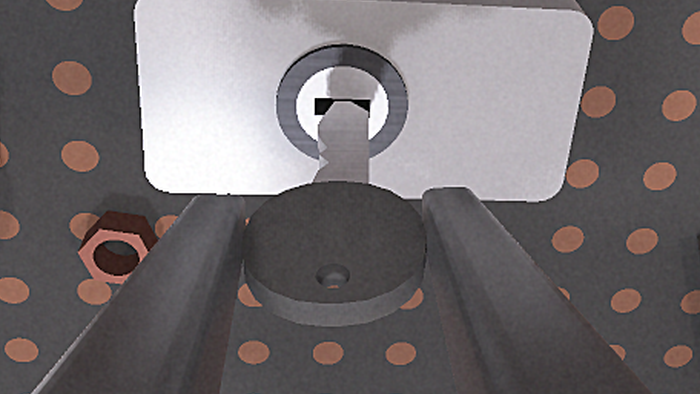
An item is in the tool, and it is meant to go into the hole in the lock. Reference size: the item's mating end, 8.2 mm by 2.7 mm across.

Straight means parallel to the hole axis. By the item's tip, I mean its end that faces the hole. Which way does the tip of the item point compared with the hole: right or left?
Right
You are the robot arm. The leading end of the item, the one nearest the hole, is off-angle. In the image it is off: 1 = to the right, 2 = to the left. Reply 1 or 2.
1
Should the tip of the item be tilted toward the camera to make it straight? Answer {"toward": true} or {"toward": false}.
{"toward": false}
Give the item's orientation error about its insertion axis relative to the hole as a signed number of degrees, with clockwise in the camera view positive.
-4°
